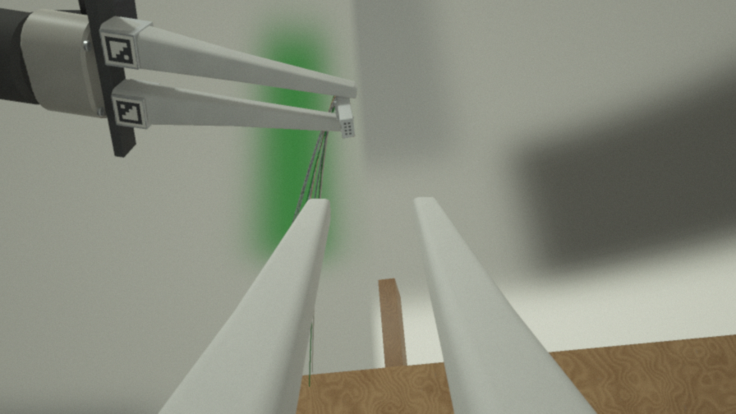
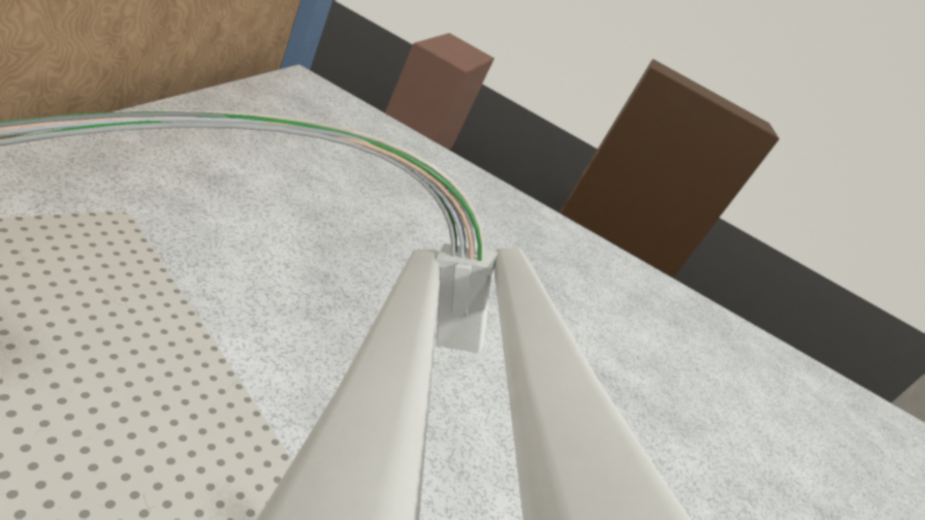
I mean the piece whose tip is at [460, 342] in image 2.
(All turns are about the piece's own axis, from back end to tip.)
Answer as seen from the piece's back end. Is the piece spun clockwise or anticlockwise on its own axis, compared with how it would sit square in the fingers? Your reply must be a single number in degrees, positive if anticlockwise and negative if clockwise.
-12.4
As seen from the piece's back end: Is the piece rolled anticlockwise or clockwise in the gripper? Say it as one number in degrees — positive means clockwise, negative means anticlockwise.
12.4
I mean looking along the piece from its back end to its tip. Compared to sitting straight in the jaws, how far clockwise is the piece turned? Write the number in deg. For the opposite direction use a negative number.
12.4
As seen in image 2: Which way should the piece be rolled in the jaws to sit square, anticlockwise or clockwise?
anticlockwise
